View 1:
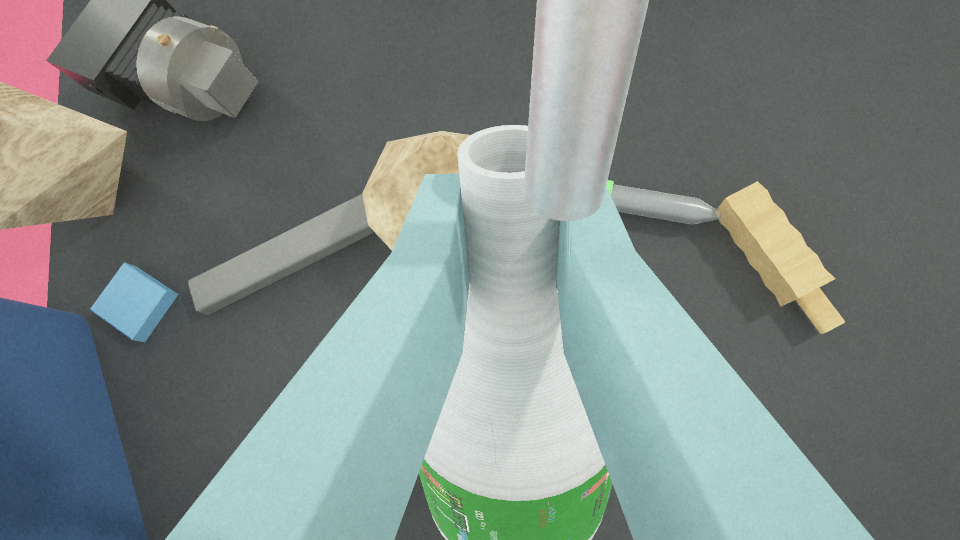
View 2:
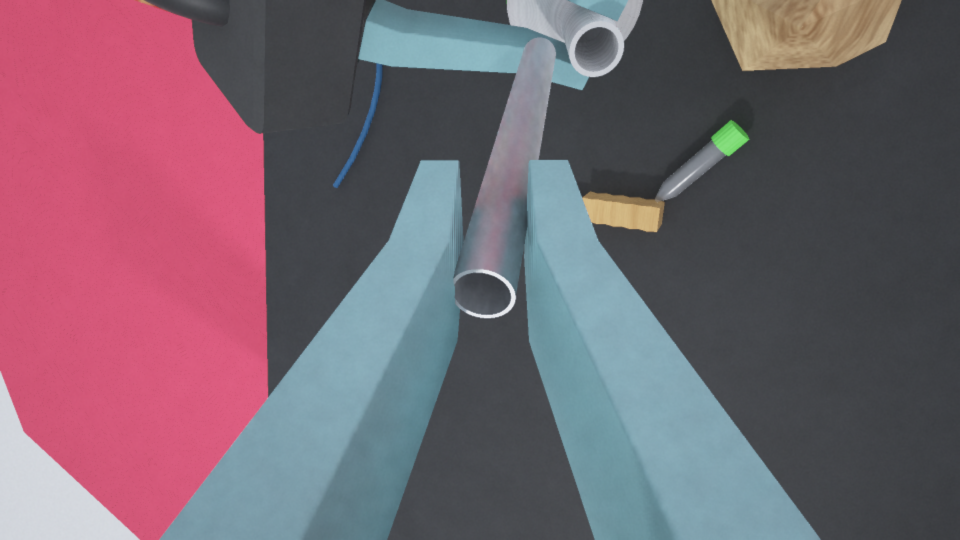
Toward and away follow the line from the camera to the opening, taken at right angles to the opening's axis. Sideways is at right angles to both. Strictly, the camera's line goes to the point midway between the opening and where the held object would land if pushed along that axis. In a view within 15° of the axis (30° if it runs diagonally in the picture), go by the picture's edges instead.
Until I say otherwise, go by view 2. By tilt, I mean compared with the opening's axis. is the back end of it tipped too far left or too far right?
left
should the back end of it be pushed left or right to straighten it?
right
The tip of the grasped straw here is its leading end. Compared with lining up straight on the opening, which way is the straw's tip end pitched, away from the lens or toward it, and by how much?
Away from the lens, 3°
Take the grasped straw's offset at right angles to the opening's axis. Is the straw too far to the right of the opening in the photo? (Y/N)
N
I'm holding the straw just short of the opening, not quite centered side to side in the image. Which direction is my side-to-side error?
Leftward.
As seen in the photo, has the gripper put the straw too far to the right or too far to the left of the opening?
It has put it too far to the left.
